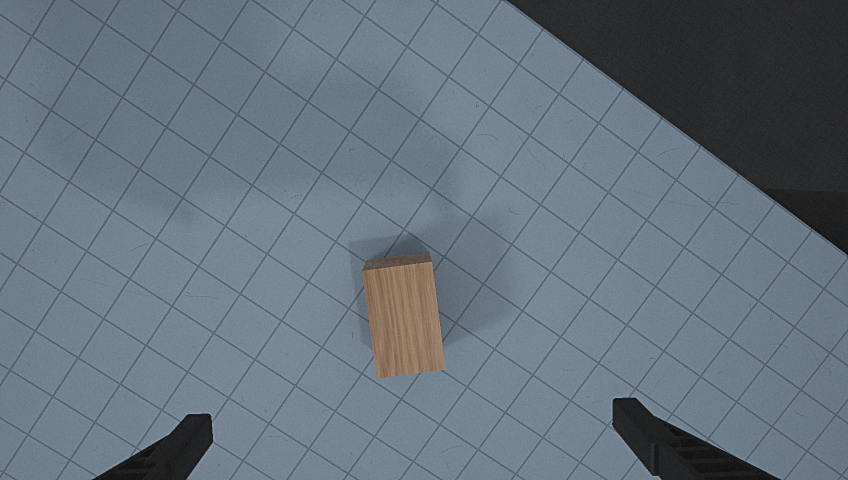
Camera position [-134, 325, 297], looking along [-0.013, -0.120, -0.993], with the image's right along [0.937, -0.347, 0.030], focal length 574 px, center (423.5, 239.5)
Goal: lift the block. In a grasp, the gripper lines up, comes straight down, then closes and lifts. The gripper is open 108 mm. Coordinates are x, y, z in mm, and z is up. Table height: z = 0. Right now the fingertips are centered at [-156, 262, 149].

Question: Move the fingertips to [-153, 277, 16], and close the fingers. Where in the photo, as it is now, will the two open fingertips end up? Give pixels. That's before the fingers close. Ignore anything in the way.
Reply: [297, 280] and [515, 273]

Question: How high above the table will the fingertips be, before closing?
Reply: 16 mm

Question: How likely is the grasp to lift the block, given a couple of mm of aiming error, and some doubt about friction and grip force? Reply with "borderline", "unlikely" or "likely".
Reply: likely

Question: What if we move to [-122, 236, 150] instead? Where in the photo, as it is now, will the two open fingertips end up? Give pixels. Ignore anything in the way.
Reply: [364, 471] and [757, 455]

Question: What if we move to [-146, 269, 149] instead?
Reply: [238, 391] and [639, 376]

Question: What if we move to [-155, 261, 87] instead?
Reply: [270, 356] and [556, 346]
